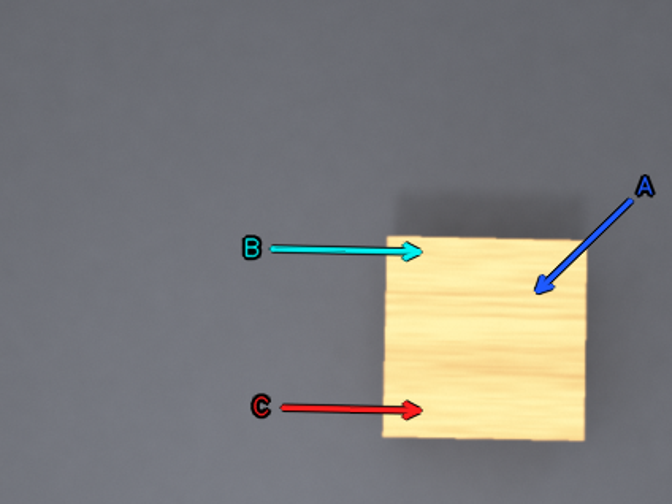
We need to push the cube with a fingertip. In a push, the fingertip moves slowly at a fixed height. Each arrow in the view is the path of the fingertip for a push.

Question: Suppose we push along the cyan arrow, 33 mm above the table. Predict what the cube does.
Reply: It slides, and turns clockwise by about 20° (seen from above).
